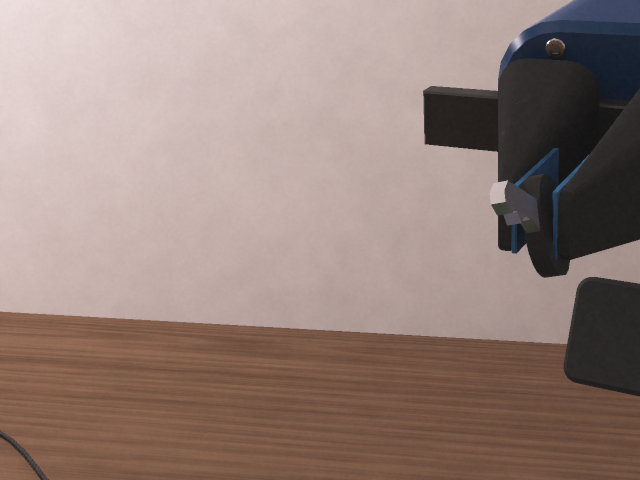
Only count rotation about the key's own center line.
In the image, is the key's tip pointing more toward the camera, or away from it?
toward
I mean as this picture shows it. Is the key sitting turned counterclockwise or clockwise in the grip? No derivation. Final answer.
counterclockwise
